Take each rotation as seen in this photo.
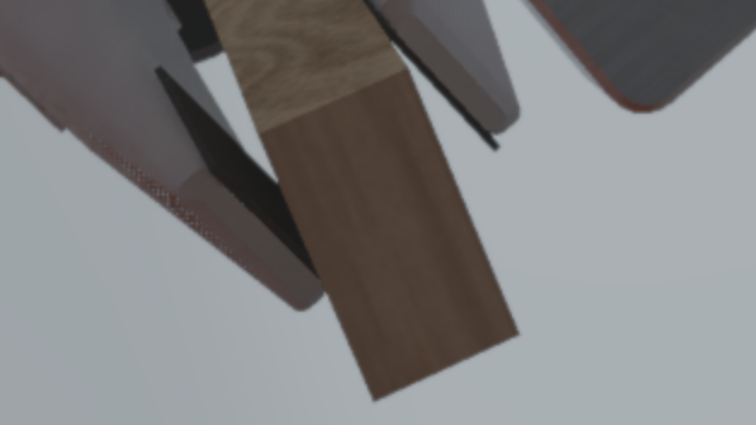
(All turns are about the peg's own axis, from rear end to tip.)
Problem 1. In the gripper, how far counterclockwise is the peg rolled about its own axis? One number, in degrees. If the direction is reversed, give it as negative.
-18.9
